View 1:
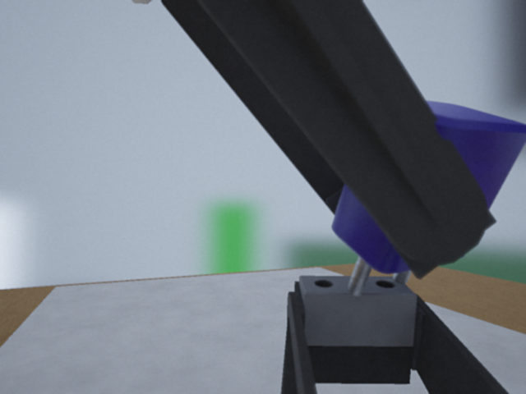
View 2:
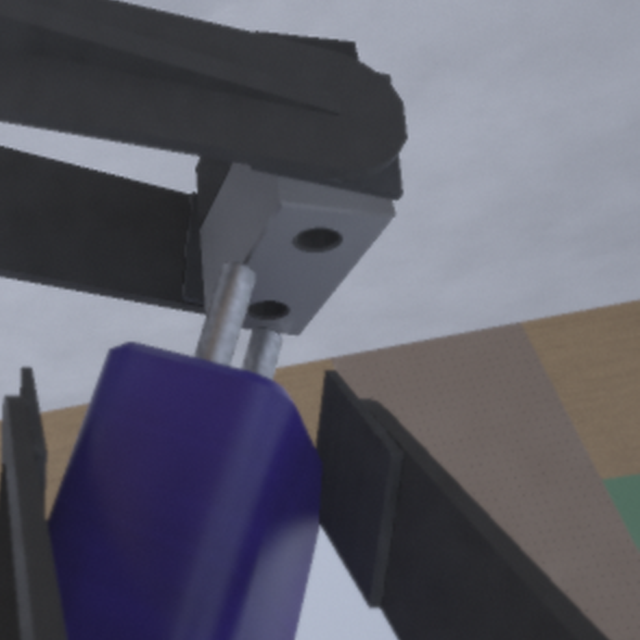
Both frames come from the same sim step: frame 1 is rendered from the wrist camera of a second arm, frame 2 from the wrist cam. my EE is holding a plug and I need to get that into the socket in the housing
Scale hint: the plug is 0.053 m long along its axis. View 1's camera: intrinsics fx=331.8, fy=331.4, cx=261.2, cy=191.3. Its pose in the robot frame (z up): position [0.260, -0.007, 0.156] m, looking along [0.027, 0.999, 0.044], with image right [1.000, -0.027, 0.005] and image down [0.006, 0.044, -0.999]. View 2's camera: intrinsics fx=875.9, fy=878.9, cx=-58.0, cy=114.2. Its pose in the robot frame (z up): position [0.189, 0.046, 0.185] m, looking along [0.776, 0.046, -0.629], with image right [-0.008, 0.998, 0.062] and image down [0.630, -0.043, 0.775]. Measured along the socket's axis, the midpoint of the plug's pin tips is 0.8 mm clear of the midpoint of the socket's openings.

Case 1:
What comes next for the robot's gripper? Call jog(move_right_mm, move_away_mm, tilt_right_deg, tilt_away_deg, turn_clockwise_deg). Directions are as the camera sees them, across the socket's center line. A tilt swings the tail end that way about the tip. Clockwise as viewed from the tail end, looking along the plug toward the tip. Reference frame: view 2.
jog(4.9, -4.7, 20, -3, 28)
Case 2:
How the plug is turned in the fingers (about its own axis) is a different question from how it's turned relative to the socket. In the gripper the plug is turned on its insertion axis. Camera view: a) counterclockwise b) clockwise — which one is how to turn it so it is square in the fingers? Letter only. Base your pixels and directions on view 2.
b
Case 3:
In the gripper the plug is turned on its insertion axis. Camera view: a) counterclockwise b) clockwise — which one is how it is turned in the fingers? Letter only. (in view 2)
a
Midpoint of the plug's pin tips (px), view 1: (377, 285)
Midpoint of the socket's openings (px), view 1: (354, 283)
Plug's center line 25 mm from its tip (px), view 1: (408, 214)
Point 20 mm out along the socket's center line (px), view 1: (357, 220)
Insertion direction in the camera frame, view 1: [-0.01, 0.99, 0.14]
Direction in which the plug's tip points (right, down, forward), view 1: [-0.18, 0.89, 0.42]
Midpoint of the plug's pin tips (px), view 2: (254, 301)
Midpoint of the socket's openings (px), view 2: (291, 277)
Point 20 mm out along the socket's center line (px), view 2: (312, 429)
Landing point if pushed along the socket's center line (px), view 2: (254, 296)
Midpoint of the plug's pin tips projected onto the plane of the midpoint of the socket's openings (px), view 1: (377, 288)
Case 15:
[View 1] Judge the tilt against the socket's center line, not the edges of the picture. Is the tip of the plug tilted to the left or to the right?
The tip is tilted to the left.
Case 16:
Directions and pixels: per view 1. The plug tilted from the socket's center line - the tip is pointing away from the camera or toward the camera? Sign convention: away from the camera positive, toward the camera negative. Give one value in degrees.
14
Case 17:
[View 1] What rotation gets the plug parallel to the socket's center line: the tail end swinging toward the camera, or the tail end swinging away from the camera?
Away
